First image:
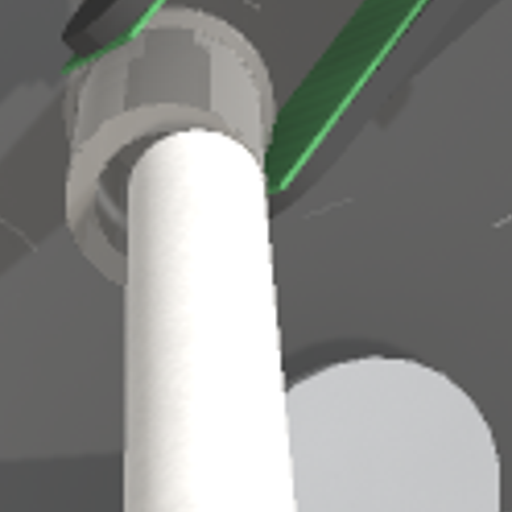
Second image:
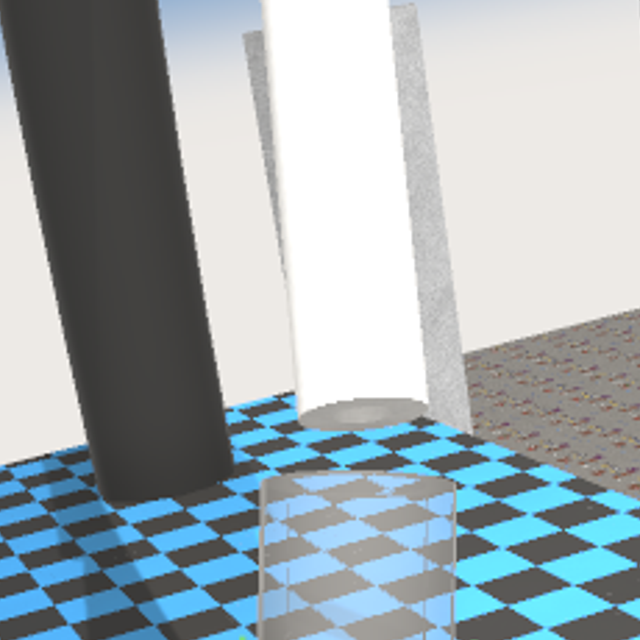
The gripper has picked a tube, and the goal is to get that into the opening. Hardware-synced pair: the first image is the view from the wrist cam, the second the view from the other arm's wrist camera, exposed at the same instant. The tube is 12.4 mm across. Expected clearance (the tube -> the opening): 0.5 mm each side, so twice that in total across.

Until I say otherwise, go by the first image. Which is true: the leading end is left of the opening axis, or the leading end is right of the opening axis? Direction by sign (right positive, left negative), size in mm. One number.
2.8
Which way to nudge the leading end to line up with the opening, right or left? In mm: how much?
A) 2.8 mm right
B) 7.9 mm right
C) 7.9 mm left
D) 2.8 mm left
D
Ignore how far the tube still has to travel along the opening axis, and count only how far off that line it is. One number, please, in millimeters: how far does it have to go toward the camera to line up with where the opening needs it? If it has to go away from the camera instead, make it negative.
-3.0 mm
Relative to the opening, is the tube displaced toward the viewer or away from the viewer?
Toward the viewer
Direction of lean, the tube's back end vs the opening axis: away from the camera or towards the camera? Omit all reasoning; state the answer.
Away
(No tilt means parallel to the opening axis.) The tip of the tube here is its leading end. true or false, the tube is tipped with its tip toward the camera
true
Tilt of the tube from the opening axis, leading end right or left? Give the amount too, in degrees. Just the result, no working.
Left, 1°
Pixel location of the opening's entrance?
(165,201)
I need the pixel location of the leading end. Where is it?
(196,193)
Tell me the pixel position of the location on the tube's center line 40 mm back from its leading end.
(205,429)
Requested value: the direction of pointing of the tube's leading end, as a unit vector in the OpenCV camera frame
[0.01, -0.58, 0.82]
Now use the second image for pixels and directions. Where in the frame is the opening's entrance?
(358,484)
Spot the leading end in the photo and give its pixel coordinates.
(363,414)
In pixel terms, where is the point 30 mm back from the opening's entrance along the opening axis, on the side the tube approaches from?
(364,179)
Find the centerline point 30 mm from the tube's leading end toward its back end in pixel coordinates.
(334,113)
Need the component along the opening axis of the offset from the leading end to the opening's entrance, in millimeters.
6.1 mm
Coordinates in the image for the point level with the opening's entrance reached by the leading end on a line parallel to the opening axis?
(362,478)
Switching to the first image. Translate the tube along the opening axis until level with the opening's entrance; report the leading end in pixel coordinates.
(196,171)
